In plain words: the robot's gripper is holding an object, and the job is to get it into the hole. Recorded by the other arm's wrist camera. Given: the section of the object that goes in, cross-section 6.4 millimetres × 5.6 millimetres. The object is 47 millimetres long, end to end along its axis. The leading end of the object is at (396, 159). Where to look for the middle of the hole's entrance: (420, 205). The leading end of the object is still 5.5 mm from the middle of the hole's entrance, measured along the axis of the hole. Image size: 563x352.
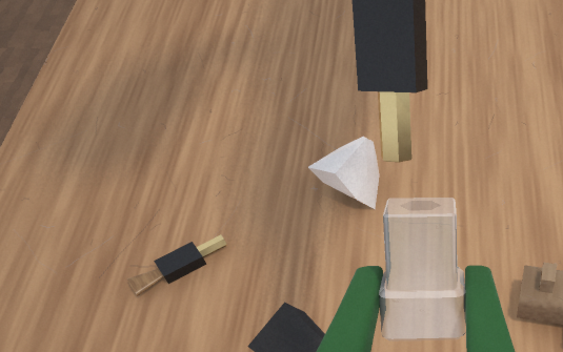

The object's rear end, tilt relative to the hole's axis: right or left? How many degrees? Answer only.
0°
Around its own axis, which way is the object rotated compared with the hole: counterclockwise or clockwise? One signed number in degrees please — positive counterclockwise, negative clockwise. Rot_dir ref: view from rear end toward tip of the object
-18
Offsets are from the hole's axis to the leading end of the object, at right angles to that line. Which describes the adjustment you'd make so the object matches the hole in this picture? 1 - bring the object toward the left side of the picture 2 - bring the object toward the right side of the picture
2
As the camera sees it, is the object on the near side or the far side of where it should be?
the far side
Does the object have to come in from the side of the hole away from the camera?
Yes
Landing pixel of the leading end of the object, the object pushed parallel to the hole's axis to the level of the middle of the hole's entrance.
(397, 186)
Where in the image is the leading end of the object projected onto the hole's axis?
(419, 175)
